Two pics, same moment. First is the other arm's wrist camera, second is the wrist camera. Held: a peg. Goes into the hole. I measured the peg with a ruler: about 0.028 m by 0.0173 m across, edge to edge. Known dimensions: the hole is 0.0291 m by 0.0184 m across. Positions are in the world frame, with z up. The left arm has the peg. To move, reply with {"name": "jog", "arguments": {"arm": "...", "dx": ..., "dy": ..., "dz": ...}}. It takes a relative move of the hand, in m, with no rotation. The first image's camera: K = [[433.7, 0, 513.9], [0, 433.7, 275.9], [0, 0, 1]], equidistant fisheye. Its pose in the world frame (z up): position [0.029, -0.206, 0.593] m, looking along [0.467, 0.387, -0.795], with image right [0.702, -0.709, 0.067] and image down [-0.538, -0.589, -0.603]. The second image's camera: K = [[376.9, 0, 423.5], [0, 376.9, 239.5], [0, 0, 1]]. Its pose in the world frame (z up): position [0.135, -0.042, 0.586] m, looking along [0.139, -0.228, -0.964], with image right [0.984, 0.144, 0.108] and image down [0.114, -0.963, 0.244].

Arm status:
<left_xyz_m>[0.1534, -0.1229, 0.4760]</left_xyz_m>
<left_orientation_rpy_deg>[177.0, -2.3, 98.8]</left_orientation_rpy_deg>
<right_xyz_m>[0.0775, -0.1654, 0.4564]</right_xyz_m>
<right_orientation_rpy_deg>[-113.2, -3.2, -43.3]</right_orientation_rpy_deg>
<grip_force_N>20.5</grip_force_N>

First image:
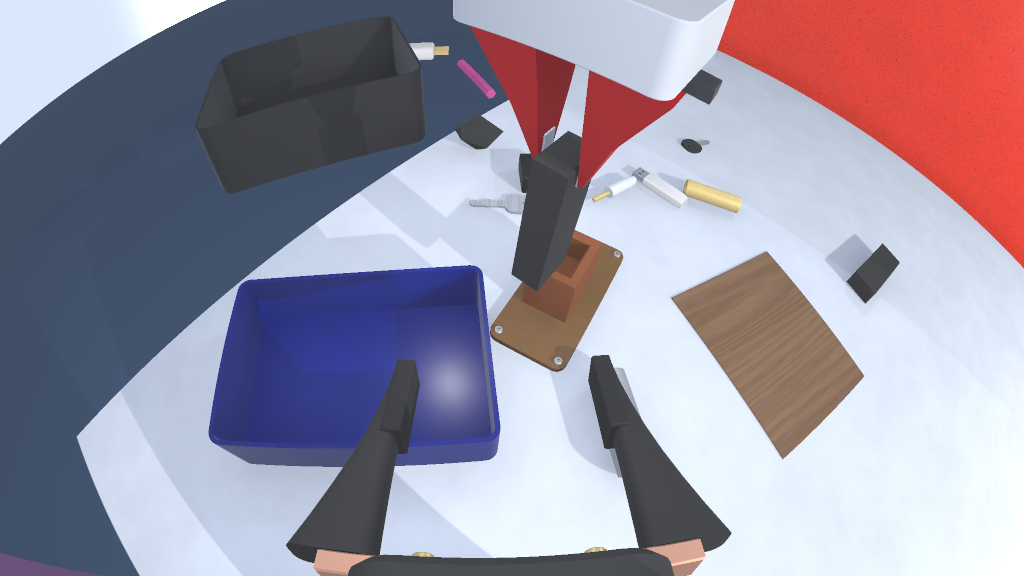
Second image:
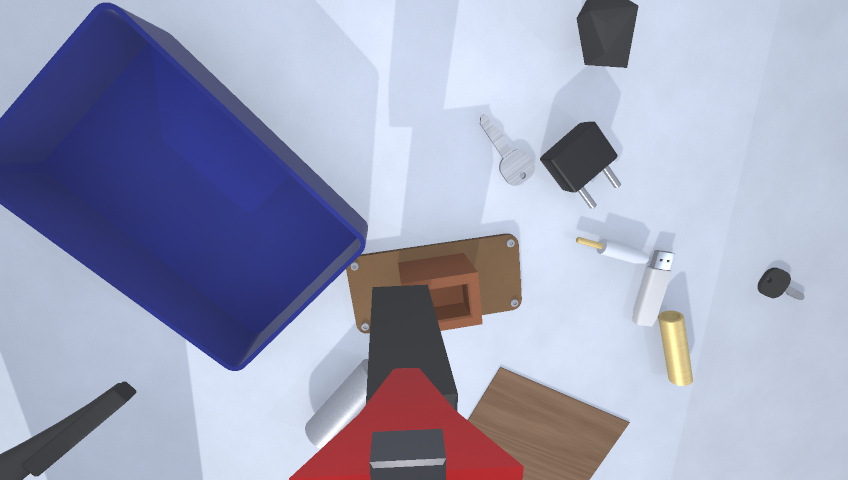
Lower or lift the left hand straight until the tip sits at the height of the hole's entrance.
{"name": "jog", "arguments": {"arm": "left", "dx": 0.0000, "dy": 0.0000, "dz": -0.0041}}
